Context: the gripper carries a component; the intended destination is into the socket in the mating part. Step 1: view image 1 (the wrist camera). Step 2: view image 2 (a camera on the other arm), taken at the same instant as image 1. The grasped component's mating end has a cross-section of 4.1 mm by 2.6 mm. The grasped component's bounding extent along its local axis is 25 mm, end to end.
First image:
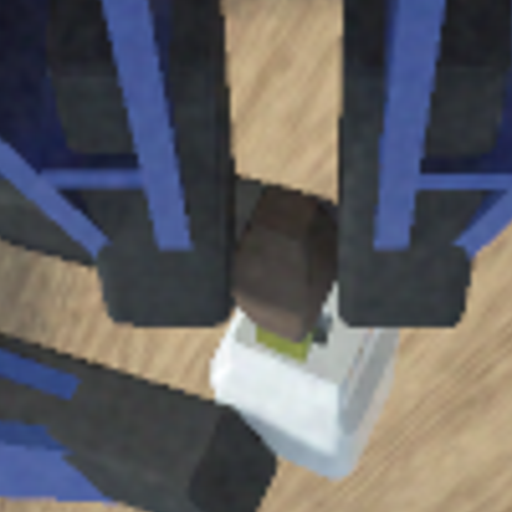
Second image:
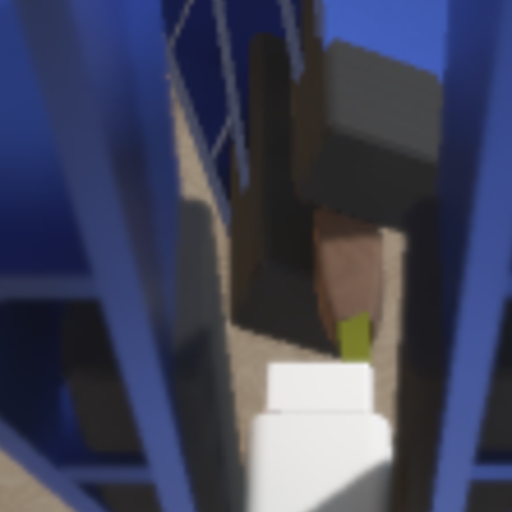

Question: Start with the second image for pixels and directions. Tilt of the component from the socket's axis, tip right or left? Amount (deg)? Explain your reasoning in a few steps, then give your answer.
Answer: Tip at [356, 375]
20 mm back along its center line: [347, 231]
If it were straight, that would be at [354, 234]
The difference has a component of 7.1 px left
At about 10.58 px/mm, that's 7.1 / 10.58 = 0.7 mm
Its tail end leans asin(0.7 / 20) = 2° that way, so its tip points right
Final answer: Right, 2 degrees
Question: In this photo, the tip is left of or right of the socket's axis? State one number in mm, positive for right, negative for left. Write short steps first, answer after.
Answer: Tip at [356, 375], socket at [318, 406]
Gap along the axis ≈ 3.9 mm
Pushed straight in, it lands at [357, 405]
Its miss has a component of 38.5 px right
Scale that way ≈ 11.63 px/mm
Offset = 38.5 / 11.63 = 3.3 mm
Final answer: 3.3
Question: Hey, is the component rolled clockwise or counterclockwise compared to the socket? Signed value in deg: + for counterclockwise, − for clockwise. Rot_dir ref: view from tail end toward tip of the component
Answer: -1
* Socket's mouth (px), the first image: [306, 320]
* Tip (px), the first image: [288, 340]
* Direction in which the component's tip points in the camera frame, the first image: [0.02, 0.38, 0.92]
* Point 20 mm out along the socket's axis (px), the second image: [319, 261]
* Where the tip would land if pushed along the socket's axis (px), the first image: [288, 355]
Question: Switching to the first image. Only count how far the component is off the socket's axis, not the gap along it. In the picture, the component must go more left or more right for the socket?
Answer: More right
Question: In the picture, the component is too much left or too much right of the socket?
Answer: Too much left
